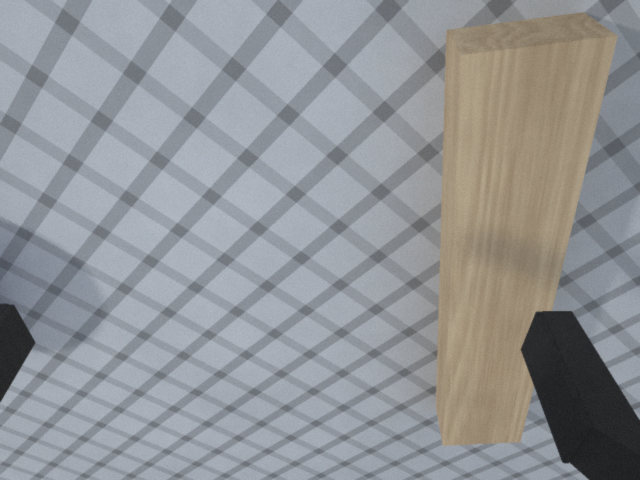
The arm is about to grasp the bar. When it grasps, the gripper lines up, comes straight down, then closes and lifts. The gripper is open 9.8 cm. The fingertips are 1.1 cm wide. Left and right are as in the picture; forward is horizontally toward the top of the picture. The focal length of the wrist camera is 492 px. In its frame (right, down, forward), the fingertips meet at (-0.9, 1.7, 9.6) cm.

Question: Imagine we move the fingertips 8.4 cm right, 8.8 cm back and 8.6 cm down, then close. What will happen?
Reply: It's held firmly, and lifts cleanly.

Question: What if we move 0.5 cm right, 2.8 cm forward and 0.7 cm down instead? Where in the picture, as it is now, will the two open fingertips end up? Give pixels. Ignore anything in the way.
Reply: (13, 183) and (590, 188)
